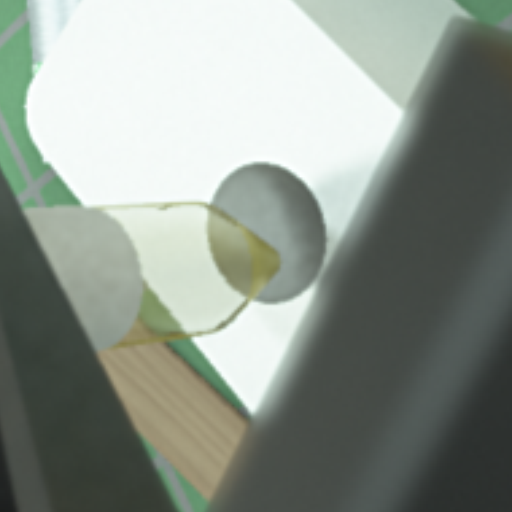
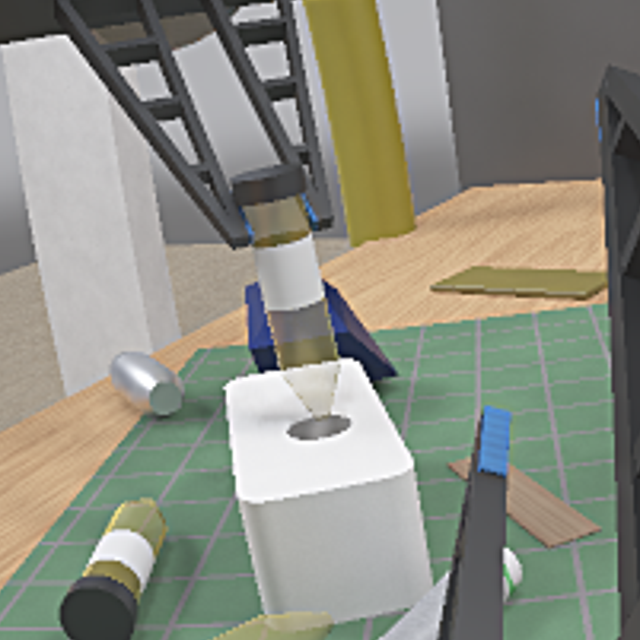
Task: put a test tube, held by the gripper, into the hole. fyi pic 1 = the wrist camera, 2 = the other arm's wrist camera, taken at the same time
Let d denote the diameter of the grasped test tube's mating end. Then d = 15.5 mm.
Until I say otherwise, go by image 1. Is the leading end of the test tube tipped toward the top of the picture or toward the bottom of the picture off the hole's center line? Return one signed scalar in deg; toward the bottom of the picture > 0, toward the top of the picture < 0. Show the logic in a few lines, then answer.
Leading end at x=267, y=261
30 mm back along its center line: x=103, y=276
If it were straight, that would be at x=97, y=292
The difference has a component of 14.4 px toward the top of the picture
At about 9.31 px/mm, that's 14.4 / 9.31 = 1.5 mm
Its tail end leans asin(1.5 / 30) = 3° that way, so its leading end points toward the bottom of the picture
Final answer: +3
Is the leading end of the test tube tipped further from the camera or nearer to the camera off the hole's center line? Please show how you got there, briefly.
If it were straight, the test tube would be seen about 37° from end-on
It's seen about 35° from end-on
Its tail end leans 37 - 35 = 2° nearer to the camera, so its leading end points further from the camera
Final answer: Further
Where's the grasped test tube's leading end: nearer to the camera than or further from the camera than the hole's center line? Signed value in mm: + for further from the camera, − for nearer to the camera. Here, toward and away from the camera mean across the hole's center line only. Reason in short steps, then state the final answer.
Image 1: leading end at x=267, y=261, hole at x=264, y=233
Image 2: leading end at x=322, y=417, hole at x=319, y=427
Let g be the gap along the axis, d the offset away from image 1's camera, and s the offset downward in image 1
s ≈ 3.4 mm
In image 1 it looks 0.3 mm out along the axis: 0.6 g + 0.8 d - 0.01 s = 0.3
In image 2 it looks 2.3 mm out along the axis: 0.94 g - 0.18 d + 0.29 s = 2.3
Solving: g = 1.3 mm, d = -0.6 mm
Final answer: -0.6
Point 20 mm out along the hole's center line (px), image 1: x=156, y=251
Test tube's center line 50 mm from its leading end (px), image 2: x=280, y=237
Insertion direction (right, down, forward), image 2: [0.12, 0.98, 0.17]
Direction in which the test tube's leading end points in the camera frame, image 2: [0.18, 0.96, 0.20]
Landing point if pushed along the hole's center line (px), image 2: x=323, y=422
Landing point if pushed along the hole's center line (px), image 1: x=273, y=259
